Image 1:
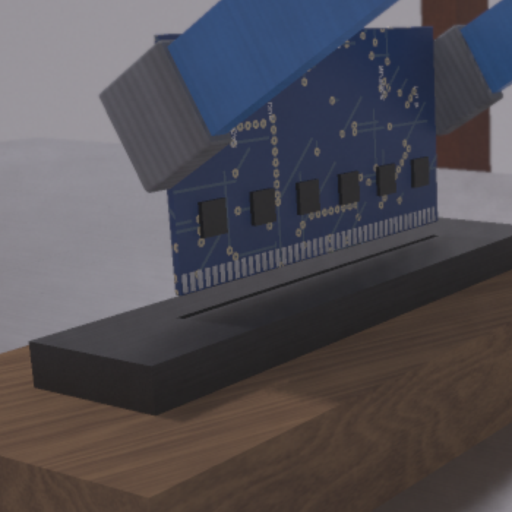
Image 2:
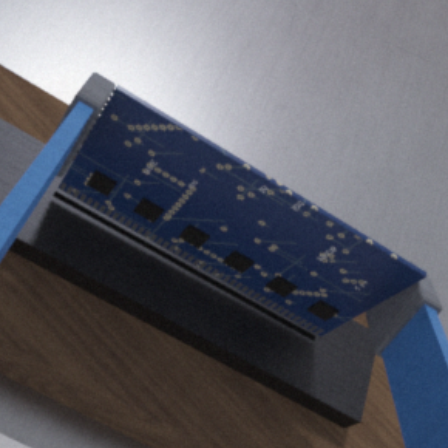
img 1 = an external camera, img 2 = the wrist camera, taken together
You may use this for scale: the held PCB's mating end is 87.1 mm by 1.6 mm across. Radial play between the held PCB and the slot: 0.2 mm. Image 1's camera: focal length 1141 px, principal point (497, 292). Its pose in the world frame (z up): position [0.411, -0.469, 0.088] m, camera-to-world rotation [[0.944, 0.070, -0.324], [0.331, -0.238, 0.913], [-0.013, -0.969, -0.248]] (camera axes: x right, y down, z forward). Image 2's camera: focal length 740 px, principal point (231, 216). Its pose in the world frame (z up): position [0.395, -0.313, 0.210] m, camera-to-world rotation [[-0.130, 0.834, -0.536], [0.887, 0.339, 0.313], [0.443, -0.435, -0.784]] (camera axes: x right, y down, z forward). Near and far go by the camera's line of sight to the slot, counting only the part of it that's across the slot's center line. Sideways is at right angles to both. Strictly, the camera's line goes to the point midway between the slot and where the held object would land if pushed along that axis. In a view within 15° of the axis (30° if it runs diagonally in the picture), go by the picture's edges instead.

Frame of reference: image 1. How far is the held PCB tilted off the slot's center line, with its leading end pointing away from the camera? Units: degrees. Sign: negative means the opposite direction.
-1
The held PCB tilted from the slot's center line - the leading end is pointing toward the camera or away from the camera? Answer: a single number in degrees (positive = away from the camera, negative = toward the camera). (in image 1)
-1
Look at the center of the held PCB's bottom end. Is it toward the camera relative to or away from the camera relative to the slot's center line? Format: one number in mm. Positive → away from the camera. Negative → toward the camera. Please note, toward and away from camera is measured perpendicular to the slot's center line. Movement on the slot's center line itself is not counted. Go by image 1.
0.0
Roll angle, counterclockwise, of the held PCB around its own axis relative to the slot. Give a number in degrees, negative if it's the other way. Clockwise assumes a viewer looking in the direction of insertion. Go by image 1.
0
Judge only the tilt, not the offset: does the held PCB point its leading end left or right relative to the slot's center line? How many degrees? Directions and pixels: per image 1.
0°
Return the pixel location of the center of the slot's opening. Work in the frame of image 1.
(326, 270)
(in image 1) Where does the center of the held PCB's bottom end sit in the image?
(325, 253)
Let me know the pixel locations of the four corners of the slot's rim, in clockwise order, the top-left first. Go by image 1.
(183, 315), (429, 236), (435, 236), (190, 316)
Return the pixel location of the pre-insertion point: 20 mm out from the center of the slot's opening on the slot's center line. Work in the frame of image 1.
(322, 180)
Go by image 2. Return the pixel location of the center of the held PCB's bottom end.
(195, 263)
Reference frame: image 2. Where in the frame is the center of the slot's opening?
(190, 269)
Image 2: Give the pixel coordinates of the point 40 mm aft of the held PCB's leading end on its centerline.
(264, 199)
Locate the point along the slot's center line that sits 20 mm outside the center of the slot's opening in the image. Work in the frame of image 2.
(220, 240)
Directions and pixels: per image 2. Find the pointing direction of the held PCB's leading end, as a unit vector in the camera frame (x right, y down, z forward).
[-0.45, 0.43, 0.78]
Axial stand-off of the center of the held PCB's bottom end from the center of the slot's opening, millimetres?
3.9 mm
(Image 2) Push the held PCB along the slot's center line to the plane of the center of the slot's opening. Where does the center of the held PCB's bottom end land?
(190, 268)
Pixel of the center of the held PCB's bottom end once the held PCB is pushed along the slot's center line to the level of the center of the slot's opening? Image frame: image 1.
(326, 270)
